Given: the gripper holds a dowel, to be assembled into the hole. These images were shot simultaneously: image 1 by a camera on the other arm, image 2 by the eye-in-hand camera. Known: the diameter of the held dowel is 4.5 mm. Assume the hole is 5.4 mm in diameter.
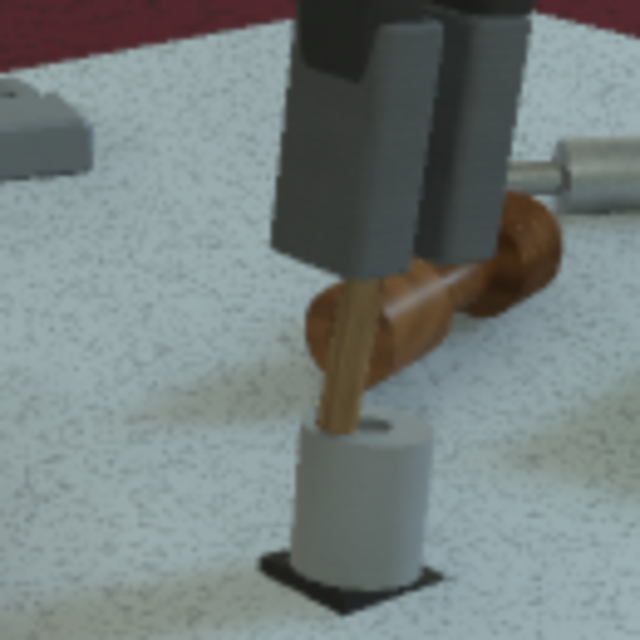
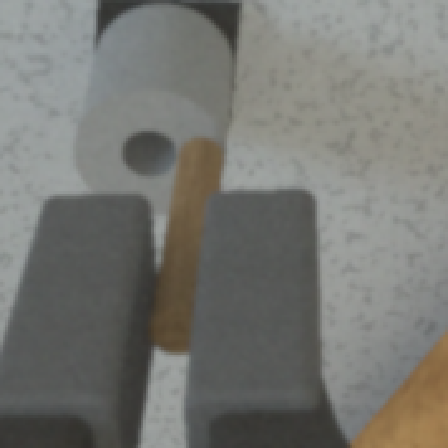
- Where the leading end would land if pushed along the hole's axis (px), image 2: (201, 153)
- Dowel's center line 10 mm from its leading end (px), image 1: (351, 341)
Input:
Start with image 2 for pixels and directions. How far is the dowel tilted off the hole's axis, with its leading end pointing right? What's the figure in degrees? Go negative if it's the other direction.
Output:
1
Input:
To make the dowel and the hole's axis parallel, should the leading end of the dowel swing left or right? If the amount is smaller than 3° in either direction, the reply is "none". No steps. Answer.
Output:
none
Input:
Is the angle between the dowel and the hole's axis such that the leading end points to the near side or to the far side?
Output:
Far side
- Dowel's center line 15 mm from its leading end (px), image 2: (189, 240)
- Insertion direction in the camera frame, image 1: [-0.10, 0.87, 0.48]
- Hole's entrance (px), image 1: (368, 424)
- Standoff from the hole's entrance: 0.4 mm
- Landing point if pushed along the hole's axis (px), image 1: (335, 432)
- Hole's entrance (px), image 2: (149, 154)
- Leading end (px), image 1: (335, 428)
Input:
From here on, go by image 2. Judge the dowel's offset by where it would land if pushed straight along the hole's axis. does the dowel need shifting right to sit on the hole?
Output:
no
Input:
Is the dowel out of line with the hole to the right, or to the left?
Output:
right
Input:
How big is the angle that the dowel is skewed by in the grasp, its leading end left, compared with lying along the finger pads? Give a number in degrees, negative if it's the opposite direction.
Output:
0
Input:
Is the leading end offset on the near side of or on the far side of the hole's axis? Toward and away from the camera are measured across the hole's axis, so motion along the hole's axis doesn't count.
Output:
Near side
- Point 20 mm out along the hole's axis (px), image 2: (126, 293)
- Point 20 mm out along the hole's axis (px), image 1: (385, 241)
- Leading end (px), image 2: (201, 156)
